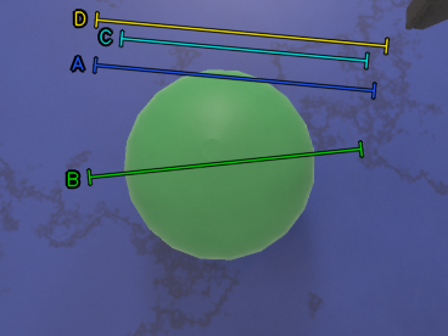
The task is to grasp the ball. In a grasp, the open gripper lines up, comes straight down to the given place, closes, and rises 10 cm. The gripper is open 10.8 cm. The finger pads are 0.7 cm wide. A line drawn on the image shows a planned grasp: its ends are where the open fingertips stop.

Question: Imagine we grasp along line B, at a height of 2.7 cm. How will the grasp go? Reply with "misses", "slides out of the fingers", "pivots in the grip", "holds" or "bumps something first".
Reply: holds
